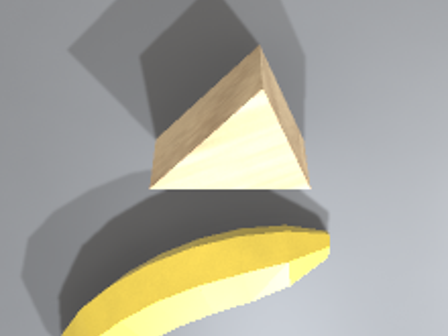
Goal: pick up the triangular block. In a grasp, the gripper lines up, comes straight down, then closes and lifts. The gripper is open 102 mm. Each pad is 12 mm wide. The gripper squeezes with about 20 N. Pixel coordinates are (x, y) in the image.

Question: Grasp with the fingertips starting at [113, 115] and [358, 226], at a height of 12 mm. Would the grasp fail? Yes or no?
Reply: No
